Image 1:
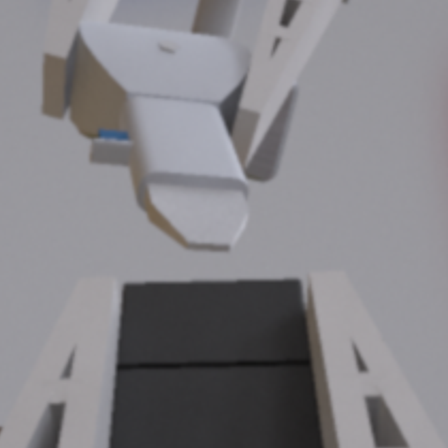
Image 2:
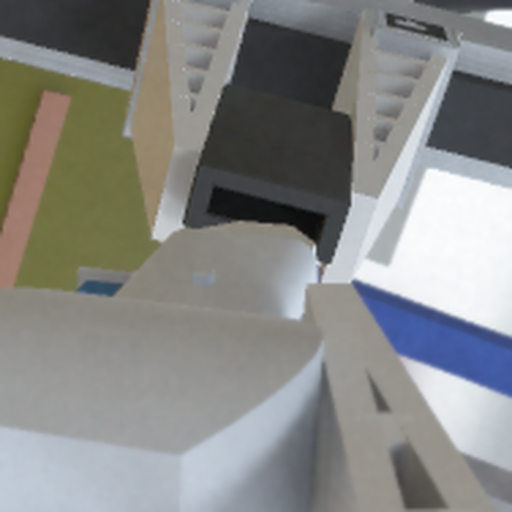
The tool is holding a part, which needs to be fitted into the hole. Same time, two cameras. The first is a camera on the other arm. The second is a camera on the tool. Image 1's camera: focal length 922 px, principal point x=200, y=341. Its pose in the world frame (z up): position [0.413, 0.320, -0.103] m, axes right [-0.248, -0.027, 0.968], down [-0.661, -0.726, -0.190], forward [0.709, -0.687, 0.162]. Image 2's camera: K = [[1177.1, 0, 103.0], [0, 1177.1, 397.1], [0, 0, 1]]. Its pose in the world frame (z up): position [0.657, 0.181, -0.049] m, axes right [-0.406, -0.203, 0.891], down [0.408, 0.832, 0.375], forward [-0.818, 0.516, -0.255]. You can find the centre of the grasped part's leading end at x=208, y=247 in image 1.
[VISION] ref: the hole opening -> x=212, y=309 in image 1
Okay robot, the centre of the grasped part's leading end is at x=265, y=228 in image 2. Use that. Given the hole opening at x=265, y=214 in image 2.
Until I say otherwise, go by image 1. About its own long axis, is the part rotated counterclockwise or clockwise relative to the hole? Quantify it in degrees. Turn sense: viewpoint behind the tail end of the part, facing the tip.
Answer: Counterclockwise, 14°
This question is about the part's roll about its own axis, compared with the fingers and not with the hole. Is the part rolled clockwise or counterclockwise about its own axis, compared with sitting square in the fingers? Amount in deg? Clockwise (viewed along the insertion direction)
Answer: Clockwise, 1°
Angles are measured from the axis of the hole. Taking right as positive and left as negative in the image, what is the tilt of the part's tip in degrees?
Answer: 10°
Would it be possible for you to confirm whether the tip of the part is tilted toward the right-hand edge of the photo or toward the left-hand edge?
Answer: It is tilted toward the right-hand edge.
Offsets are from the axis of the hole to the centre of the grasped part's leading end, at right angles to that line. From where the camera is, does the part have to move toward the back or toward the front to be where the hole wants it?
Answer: front
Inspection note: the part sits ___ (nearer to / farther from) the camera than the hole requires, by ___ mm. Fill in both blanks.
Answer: Farther from, 6.1 mm
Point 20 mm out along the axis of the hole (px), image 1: x=210, y=217
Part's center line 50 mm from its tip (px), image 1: x=160, y=88
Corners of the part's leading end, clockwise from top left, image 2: x=240, y=220, x=292, y=225, x=291, y=236, x=239, y=231
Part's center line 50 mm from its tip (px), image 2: x=139, y=404
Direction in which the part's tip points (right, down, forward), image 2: [0.34, -0.43, 0.83]
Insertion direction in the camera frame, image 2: [0.18, -0.49, 0.86]
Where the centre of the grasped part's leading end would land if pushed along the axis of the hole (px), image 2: x=274, y=174
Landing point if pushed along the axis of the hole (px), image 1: x=210, y=343
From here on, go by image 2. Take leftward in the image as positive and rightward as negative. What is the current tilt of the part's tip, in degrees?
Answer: -10°
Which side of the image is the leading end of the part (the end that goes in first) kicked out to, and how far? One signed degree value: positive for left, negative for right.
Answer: -10°
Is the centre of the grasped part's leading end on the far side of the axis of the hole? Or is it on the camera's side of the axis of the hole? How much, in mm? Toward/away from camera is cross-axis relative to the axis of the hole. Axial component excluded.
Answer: Camera's side, 6.1 mm
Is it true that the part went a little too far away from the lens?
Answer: No
